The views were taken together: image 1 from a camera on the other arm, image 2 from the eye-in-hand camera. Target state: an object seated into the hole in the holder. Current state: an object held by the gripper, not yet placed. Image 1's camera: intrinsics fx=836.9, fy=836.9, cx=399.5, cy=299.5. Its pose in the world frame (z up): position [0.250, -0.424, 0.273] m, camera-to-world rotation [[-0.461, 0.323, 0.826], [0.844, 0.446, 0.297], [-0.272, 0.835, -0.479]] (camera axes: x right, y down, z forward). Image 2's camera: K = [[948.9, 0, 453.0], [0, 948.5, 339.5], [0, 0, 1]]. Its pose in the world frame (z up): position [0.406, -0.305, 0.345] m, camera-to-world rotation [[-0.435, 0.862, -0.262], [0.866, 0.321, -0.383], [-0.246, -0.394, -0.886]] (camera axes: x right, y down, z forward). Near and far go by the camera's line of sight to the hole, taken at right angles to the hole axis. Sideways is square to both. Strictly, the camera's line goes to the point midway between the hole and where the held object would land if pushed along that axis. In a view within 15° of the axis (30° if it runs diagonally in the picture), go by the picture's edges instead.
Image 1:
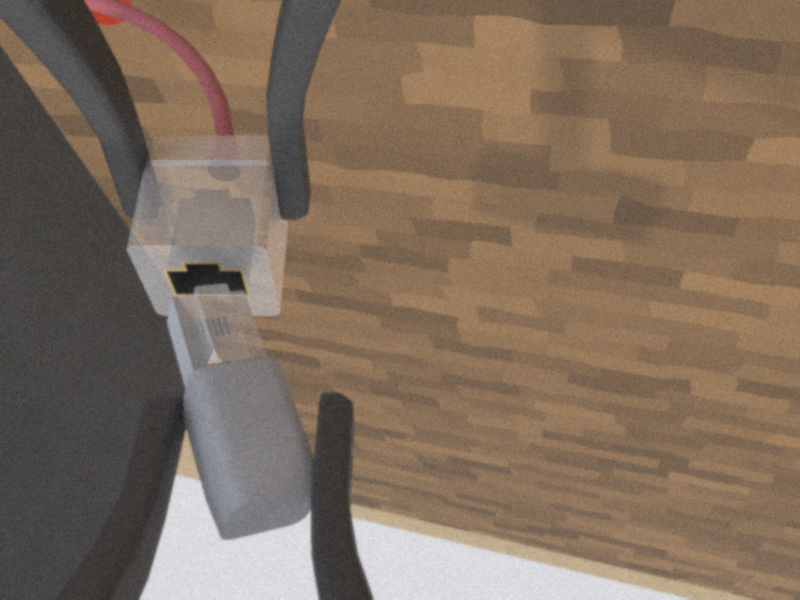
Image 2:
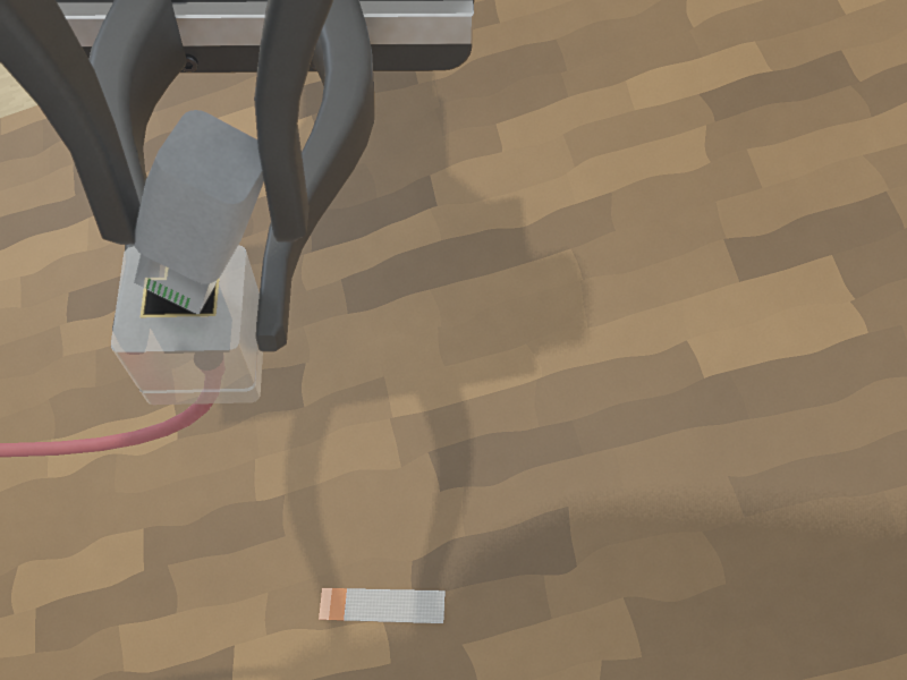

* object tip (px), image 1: (205, 305)
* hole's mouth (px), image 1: (207, 282)
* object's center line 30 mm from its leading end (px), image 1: (256, 470)
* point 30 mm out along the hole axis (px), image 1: (182, 455)
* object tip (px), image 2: (175, 284)
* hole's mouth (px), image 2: (180, 296)
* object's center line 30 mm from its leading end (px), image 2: (205, 184)
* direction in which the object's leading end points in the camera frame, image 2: [-0.39, 0.43, 0.82]
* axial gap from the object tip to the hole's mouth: 4.3 mm
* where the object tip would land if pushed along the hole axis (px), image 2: (180, 297)
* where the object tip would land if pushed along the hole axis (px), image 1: (208, 283)

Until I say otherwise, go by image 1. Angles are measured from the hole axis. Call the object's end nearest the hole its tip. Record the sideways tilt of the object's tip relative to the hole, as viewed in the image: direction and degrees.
Left, 20°

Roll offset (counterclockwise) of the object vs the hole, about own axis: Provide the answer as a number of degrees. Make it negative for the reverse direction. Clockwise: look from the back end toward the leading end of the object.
-20

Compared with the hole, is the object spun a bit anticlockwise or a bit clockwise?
clockwise

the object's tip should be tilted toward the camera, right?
yes
